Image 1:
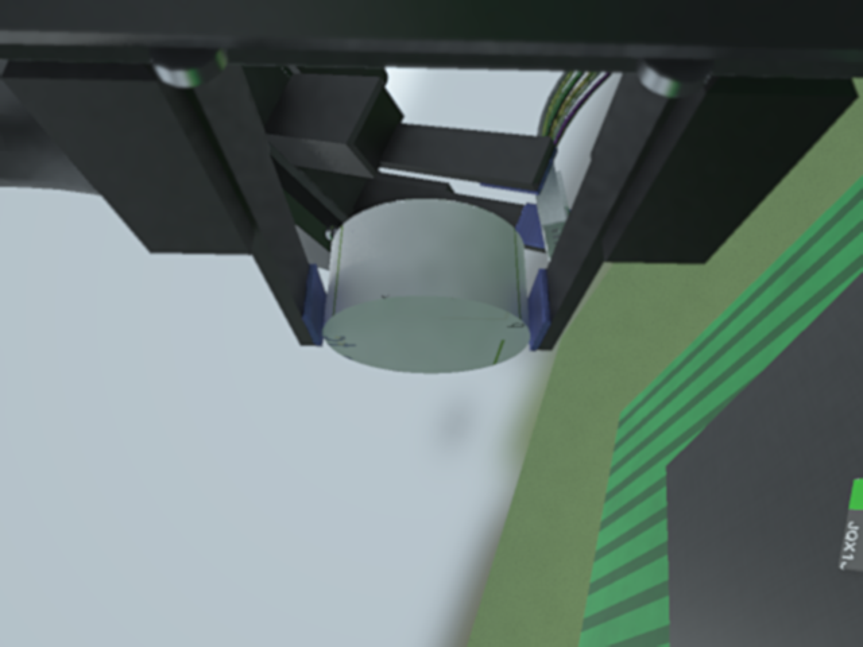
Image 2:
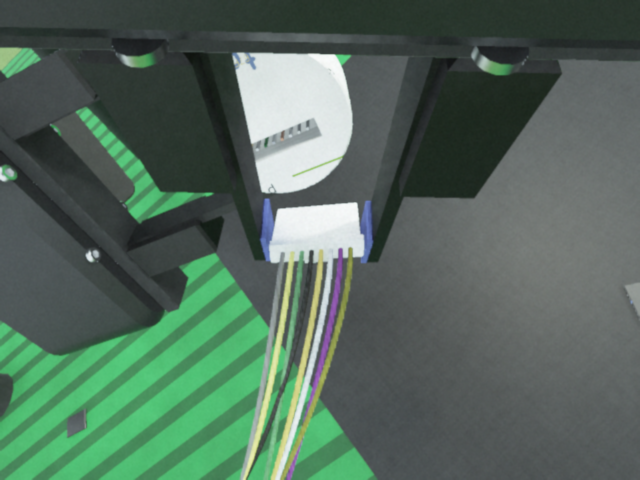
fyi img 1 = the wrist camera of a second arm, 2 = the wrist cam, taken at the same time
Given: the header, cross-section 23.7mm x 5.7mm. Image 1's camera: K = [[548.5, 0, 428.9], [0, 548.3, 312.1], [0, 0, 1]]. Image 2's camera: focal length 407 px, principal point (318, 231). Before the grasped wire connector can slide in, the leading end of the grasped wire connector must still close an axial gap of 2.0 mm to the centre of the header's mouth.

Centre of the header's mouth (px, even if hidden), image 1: (450, 253)
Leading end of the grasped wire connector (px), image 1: (558, 251)
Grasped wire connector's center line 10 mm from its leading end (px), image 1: (550, 213)
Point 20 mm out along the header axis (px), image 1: (450, 179)
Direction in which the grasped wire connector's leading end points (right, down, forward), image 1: [0.07, 0.91, -0.41]
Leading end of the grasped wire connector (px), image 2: (318, 212)
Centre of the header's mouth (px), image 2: (277, 143)
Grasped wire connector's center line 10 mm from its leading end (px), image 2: (317, 232)
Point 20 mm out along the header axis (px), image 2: (272, 184)
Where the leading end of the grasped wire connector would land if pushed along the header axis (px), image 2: (317, 208)
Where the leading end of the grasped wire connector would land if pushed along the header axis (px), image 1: (559, 258)
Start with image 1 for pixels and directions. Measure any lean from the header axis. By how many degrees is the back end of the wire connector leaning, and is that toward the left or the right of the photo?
5.1°, toward the left.
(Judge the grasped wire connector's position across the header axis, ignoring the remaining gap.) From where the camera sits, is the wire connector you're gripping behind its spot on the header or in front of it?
Behind
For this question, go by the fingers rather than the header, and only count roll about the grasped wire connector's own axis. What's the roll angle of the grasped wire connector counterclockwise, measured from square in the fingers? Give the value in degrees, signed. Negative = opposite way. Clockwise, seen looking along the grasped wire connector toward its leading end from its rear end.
7.1
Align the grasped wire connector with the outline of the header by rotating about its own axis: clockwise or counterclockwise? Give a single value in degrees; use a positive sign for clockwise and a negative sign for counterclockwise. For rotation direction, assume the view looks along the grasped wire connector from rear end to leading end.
-17.3
